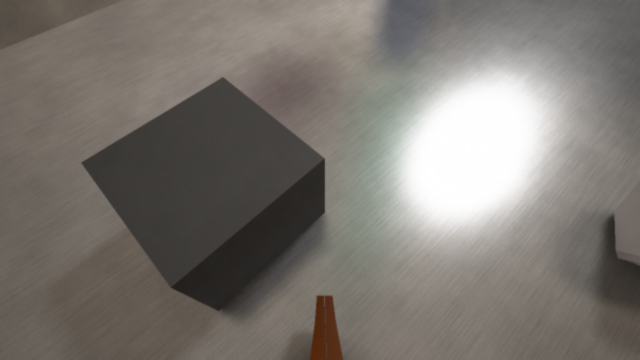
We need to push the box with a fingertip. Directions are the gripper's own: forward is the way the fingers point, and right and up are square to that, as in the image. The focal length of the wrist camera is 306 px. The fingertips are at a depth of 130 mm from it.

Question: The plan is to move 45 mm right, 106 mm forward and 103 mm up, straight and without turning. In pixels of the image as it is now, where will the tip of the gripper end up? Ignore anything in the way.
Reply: [383, 73]

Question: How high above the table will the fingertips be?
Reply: 9 mm

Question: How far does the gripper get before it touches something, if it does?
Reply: All the way
